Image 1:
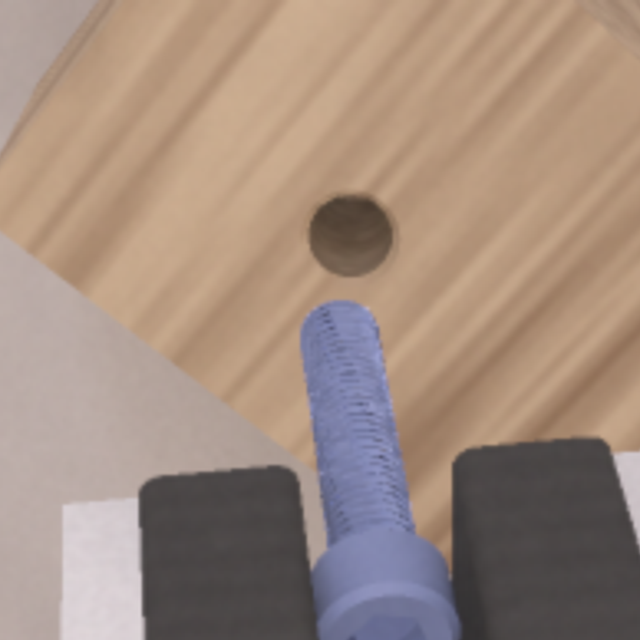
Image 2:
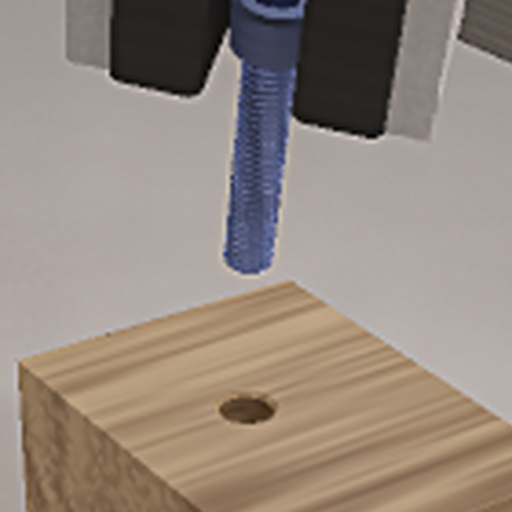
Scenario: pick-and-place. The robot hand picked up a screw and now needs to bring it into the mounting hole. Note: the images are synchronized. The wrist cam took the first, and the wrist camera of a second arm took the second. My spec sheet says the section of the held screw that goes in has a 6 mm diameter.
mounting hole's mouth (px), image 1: (350, 239)
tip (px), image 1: (338, 332)
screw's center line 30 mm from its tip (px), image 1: (380, 598)
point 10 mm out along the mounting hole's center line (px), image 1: (347, 283)
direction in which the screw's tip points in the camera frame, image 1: [-0.10, -0.72, 0.68]
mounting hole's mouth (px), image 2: (246, 406)
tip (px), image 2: (247, 259)
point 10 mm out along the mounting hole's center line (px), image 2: (248, 335)
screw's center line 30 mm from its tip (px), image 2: (272, 33)
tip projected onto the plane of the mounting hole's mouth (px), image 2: (243, 406)
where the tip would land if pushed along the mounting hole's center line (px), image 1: (346, 238)

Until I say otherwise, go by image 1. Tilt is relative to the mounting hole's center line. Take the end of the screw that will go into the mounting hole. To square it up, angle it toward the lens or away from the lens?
Away from the lens

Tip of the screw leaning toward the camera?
Yes

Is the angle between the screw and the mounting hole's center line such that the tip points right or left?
left

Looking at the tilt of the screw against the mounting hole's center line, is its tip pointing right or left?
left

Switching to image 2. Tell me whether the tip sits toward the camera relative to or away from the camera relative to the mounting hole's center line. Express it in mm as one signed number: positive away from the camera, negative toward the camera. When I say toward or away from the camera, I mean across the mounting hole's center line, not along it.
0.1
